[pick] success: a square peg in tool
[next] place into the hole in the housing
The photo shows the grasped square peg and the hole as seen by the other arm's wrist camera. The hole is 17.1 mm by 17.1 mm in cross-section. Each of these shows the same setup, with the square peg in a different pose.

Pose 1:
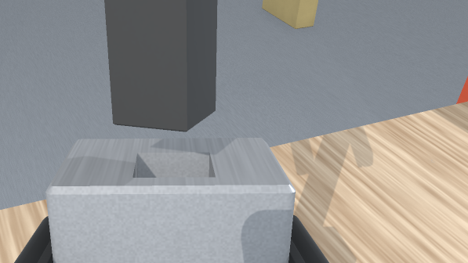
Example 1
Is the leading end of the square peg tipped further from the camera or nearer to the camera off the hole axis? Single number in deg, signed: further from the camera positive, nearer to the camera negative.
1
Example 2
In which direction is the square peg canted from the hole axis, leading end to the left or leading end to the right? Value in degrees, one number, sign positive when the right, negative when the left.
1
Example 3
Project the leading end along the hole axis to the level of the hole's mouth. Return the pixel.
(166, 161)

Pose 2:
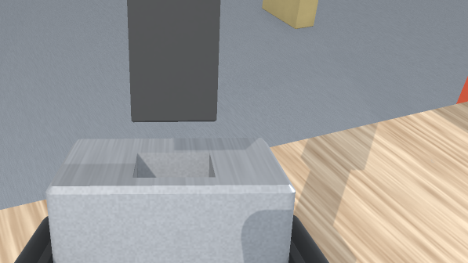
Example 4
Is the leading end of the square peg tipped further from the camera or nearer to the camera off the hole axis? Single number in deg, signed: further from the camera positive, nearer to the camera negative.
0
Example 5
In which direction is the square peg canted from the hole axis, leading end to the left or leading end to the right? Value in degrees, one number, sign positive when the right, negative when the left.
0
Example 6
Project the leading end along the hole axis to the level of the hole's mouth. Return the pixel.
(173, 164)

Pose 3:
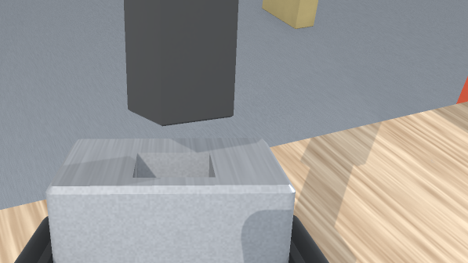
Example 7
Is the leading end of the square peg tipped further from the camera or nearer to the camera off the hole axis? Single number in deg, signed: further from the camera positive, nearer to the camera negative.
0
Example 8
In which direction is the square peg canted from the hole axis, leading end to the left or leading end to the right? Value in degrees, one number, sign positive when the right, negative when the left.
0
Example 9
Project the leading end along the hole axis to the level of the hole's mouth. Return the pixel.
(178, 161)

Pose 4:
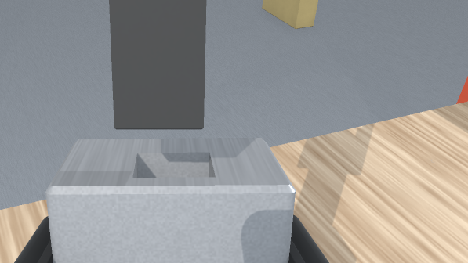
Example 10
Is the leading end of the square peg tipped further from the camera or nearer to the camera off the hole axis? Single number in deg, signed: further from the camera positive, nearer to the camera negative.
-3
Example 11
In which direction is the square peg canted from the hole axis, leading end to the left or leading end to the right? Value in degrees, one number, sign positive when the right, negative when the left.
0
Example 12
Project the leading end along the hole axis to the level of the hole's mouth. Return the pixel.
(161, 172)

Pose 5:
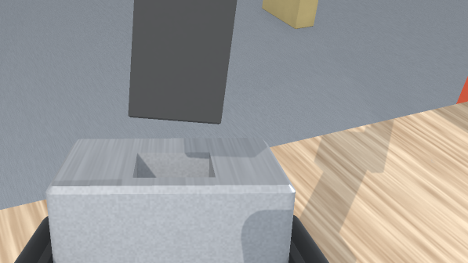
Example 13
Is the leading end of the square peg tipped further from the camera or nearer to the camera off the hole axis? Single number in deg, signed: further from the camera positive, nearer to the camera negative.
2
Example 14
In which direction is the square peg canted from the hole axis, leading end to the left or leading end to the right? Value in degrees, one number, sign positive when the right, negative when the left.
-5
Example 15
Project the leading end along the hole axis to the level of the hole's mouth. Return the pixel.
(174, 177)

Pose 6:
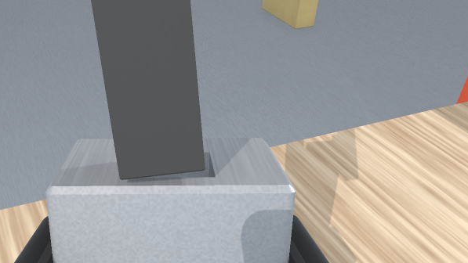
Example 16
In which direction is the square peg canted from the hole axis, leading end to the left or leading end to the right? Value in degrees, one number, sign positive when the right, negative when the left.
6
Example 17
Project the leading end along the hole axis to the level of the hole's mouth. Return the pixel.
(162, 172)

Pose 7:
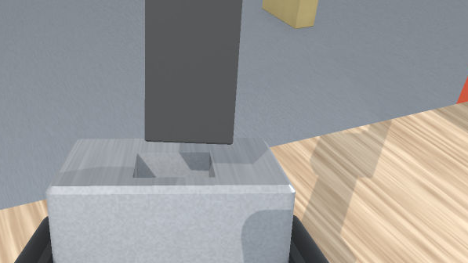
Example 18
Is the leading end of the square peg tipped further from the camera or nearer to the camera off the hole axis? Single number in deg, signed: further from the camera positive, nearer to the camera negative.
-3
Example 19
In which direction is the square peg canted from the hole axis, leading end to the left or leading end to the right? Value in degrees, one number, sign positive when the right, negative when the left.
-1
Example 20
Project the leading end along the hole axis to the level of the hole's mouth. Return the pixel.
(189, 171)
